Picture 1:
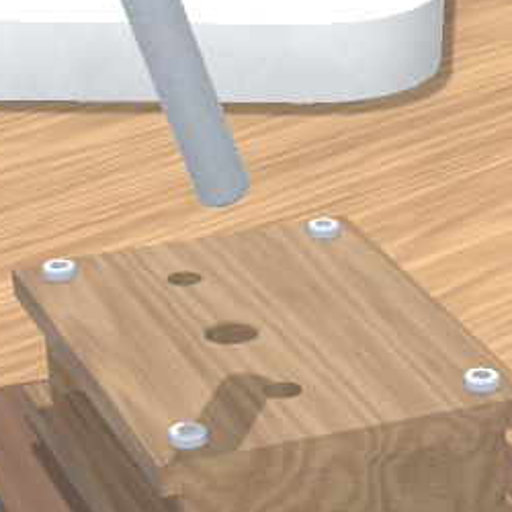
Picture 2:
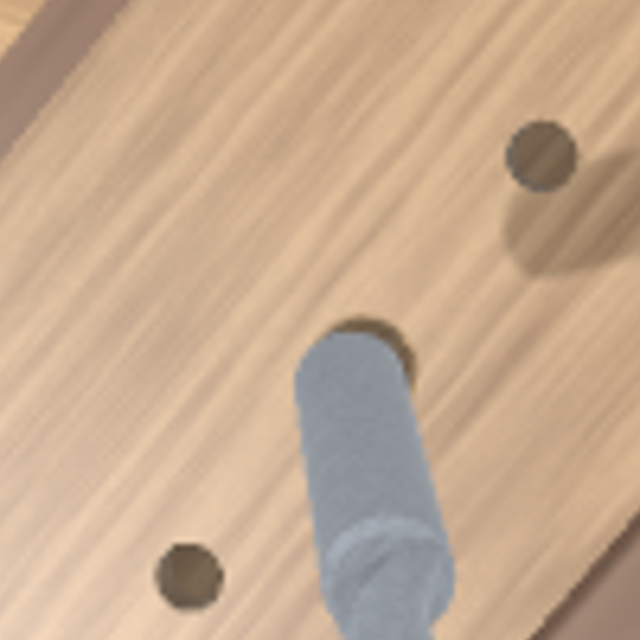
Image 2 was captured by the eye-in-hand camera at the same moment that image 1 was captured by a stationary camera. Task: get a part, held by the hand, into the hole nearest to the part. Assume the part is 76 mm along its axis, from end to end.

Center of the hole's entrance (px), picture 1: (231, 331)
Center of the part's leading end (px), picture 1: (225, 195)
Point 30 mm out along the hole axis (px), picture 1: (220, 122)
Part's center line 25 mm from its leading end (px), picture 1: (161, 27)
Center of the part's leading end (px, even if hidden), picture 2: (348, 381)
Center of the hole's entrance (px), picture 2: (362, 369)
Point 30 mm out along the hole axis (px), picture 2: (265, 438)
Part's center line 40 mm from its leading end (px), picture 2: (398, 628)
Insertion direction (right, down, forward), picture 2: [0.17, -0.06, 0.98]
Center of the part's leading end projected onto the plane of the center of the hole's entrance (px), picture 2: (409, 337)
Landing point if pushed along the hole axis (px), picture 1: (233, 344)
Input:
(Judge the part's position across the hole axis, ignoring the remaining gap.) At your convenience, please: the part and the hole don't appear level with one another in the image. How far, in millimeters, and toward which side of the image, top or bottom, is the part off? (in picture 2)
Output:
Toward the top, 2 mm
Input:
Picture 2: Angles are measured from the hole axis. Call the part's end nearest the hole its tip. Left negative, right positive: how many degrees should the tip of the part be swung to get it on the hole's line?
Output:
15°
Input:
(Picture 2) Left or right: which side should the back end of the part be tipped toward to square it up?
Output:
Left
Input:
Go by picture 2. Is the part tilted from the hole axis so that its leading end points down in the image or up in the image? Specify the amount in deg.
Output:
Up, 10 degrees
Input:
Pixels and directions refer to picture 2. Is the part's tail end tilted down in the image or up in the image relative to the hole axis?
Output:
Down
